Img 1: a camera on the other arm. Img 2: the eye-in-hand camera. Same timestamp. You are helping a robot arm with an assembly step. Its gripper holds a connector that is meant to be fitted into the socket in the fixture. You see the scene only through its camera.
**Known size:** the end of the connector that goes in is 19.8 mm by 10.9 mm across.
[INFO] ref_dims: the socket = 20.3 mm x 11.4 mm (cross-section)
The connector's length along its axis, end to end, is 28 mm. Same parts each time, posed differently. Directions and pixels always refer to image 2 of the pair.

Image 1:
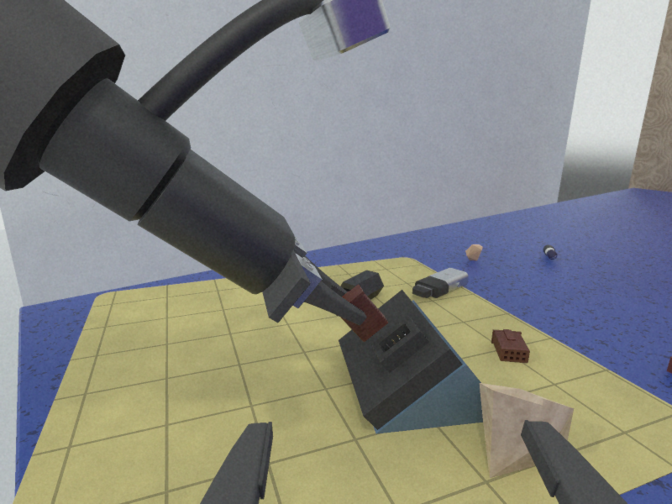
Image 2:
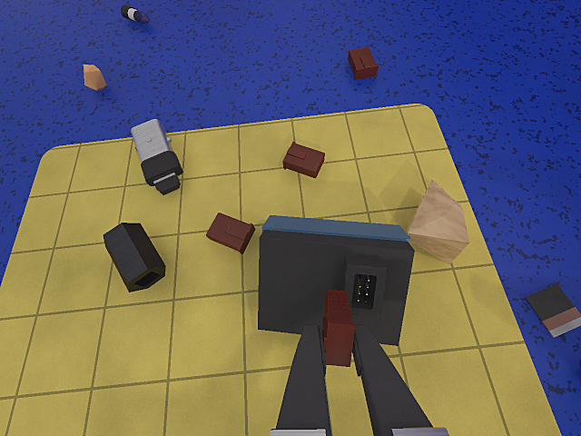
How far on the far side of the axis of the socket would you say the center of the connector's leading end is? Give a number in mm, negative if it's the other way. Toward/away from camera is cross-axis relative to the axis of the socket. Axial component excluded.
4.1
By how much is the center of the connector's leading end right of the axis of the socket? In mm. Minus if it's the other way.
-16.0
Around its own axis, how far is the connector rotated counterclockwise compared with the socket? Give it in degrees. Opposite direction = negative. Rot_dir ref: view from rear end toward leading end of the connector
0.1
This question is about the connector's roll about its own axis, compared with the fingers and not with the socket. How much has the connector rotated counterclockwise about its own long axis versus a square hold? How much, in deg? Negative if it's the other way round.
-2.4

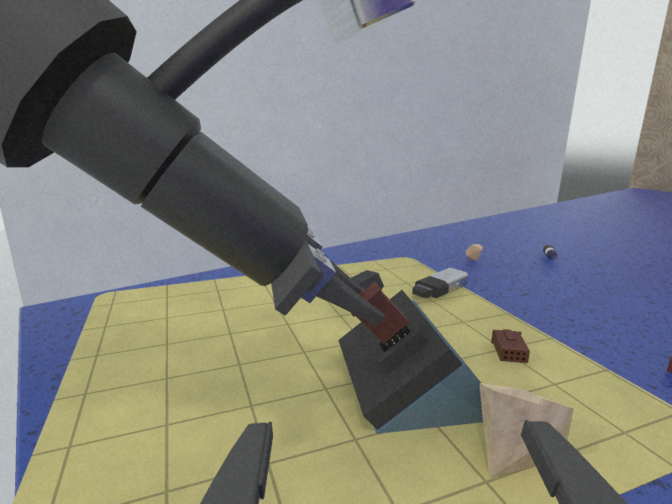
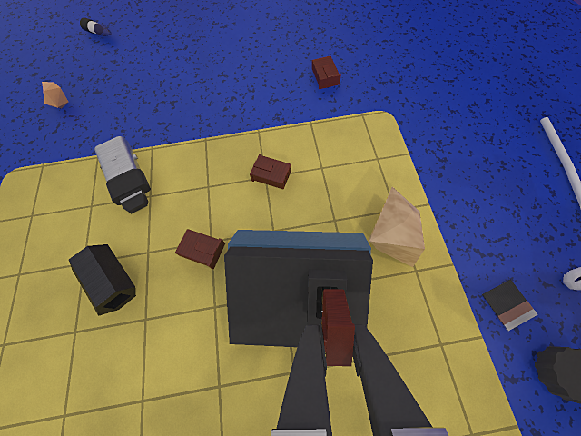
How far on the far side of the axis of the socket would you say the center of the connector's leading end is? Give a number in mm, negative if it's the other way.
-3.0
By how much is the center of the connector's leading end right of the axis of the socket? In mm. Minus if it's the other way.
3.2
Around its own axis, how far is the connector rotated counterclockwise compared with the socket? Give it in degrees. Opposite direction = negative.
0.4
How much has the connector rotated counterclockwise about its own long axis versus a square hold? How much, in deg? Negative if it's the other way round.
0.2

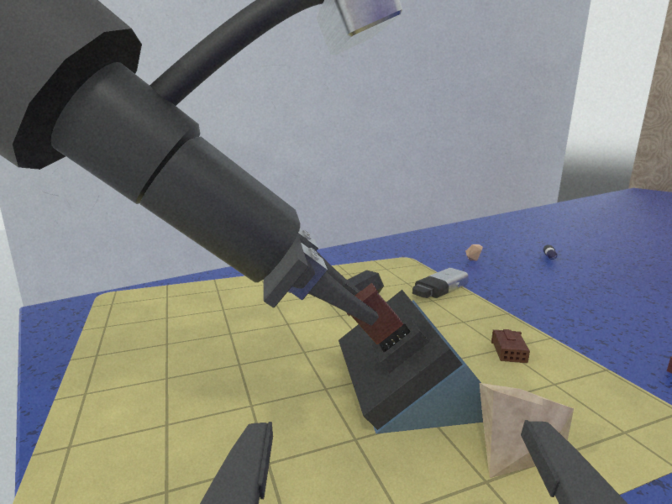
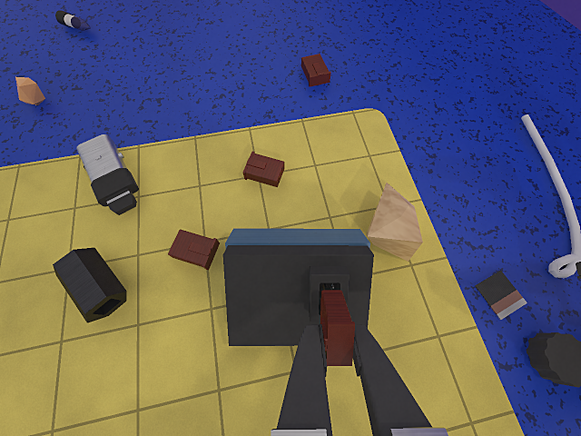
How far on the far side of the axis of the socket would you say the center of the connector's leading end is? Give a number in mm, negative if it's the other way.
0.1
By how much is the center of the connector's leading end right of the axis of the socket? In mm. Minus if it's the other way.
0.0
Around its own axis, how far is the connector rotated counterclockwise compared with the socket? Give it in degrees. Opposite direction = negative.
0.0
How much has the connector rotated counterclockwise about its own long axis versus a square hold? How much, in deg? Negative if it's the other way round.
-0.2

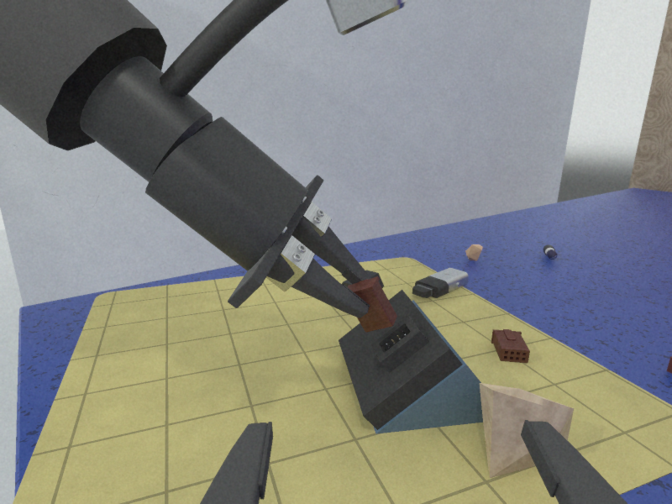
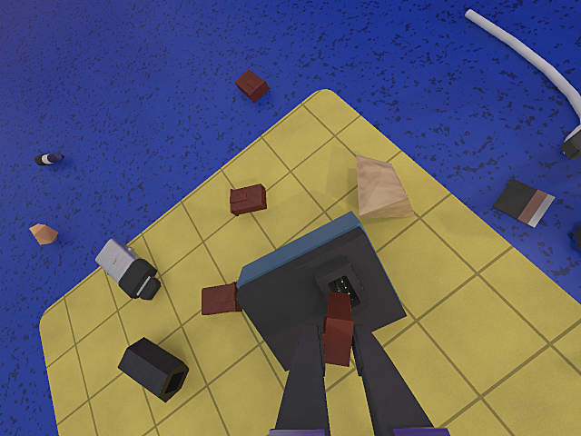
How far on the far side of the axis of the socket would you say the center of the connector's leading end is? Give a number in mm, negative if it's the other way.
2.5
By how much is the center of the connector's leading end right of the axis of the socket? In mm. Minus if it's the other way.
-6.2
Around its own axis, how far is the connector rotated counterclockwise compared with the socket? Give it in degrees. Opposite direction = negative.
-31.8
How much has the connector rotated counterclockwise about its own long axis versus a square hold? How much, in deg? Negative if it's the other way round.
-3.6

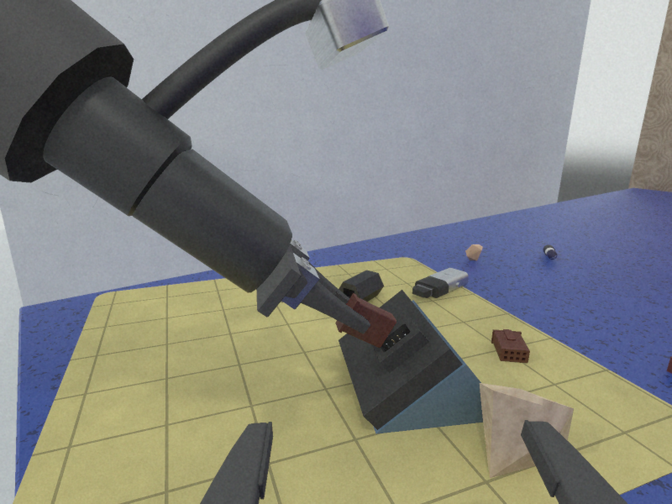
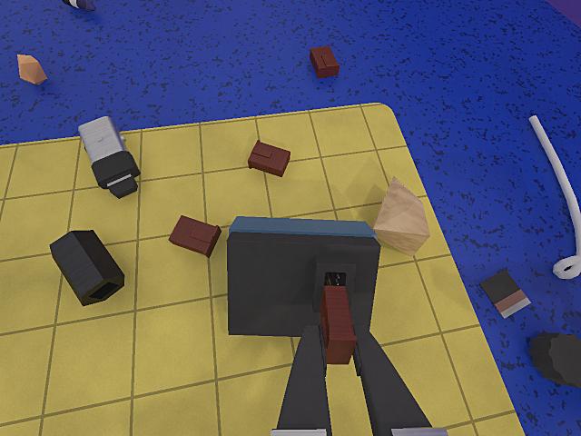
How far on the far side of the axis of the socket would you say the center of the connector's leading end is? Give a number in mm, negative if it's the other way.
0.6
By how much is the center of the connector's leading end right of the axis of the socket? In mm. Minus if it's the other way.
-2.1
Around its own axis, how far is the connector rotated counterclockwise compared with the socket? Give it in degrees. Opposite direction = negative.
0.2
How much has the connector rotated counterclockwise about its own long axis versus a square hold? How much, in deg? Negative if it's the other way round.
-2.1

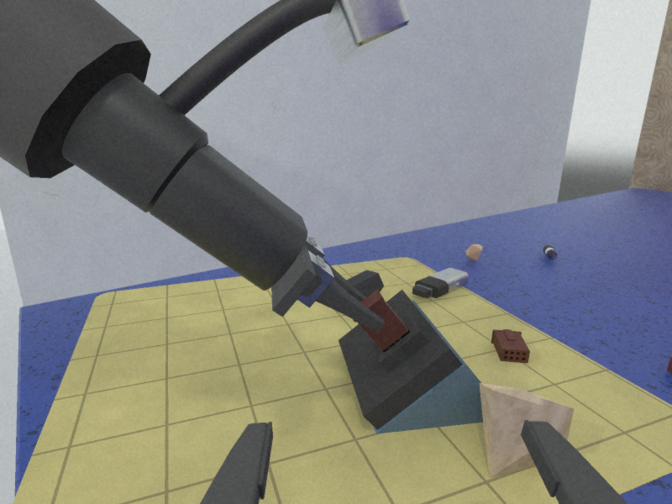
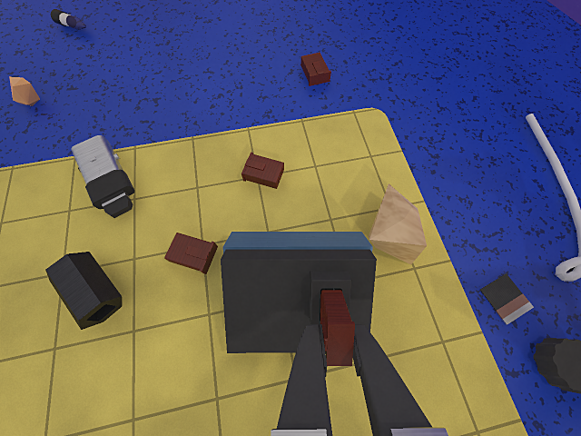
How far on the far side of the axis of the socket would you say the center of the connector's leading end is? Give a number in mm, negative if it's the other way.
0.0
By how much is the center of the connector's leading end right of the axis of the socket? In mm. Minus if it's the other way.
0.0
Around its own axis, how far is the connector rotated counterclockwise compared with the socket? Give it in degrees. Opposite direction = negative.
0.0
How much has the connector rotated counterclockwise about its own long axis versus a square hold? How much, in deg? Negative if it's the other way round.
0.0
